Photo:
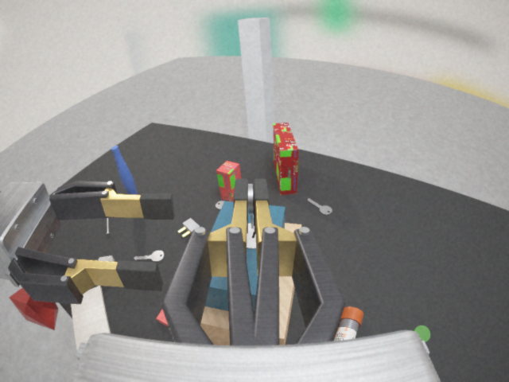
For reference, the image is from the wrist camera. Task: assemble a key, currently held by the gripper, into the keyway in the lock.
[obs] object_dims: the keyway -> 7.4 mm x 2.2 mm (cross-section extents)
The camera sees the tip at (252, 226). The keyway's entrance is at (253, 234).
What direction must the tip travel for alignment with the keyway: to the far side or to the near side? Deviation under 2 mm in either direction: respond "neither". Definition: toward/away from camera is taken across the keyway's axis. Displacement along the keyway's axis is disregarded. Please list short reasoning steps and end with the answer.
Tip at (252, 226), keyway at (253, 234)
Gap along the axis ≈ 13.0 mm
Pushed straight in, it lands at (253, 237)
Its miss has a component of 2.6 px to the near side
Scale that way ≈ 0.92 px/mm
Offset = 2.6 / 0.92 = 2.8 mm
Answer: far side
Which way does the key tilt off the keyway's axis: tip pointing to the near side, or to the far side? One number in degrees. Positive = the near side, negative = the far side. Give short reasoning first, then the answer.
If it were straight, the key would be seen about 43° from end-on
It's seen about 28° from end-on
Its top leans 43 - 28 = 15° to the near side, so its tip points to the far side
Answer: -15
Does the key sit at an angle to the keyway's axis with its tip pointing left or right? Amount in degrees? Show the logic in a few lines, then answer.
Tip at (252, 226)
30 mm back along its center line: (251, 206)
If it were straight, that would be at (249, 197)
The difference has a component of 0.9 px right
At about 1.45 px/mm, that's 0.9 / 1.45 = 0.6 mm
Its top leans asin(0.6 / 30) = 1° that way, so its tip points left
Answer: left, 1°
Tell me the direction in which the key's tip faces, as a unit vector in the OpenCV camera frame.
[0.04, 0.55, 0.84]
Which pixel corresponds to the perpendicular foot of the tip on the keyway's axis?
(252, 223)
